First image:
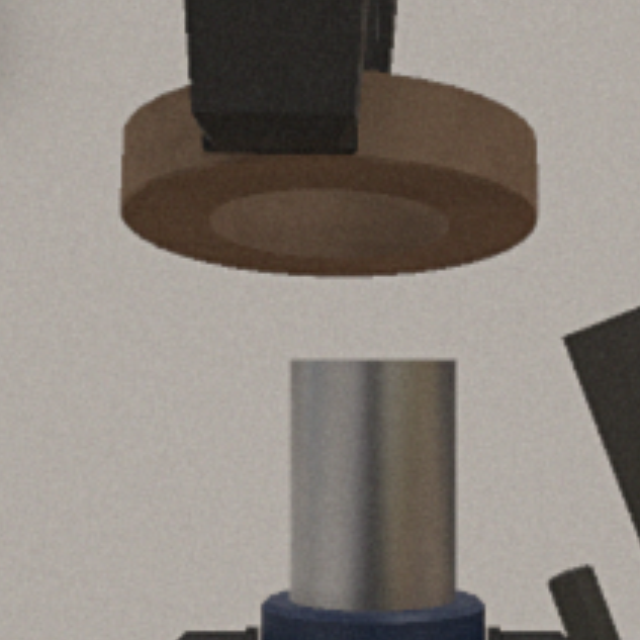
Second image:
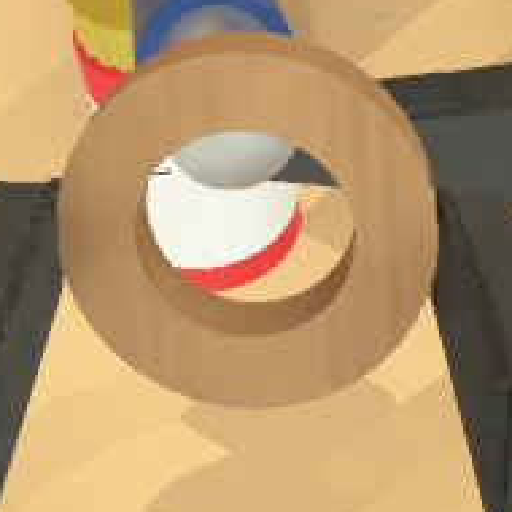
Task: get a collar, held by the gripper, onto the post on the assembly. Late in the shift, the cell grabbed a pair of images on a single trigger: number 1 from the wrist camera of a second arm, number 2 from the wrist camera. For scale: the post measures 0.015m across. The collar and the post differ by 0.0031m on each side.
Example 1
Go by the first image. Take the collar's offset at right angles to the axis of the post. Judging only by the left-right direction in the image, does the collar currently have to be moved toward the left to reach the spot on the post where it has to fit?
No

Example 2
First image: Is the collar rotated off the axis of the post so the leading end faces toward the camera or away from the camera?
toward

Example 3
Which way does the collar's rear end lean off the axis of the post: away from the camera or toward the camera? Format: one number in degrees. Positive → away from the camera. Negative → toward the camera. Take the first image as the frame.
11

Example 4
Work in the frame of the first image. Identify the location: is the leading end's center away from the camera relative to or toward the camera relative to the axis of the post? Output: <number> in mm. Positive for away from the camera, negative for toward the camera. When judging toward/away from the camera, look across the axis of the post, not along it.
-0.7
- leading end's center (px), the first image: (329, 225)
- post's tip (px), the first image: (373, 360)
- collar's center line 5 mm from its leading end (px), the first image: (330, 172)
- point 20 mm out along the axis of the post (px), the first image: (373, 136)
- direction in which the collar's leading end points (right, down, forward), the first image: [-0.01, 0.98, -0.18]
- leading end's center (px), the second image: (250, 205)
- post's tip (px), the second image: (232, 126)
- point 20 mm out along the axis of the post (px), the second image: (251, 203)
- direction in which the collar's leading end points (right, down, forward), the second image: [0.11, -0.22, 0.97]
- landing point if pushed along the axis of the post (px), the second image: (239, 159)
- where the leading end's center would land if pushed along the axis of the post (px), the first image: (329, 360)

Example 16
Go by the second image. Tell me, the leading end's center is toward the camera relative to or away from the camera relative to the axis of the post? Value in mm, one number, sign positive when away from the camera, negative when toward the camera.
4.0

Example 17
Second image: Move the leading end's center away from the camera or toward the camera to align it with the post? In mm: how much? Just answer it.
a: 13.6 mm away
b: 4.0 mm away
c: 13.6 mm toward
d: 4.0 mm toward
d

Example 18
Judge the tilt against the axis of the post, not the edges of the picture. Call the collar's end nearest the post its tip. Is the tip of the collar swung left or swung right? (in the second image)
It's swung right.
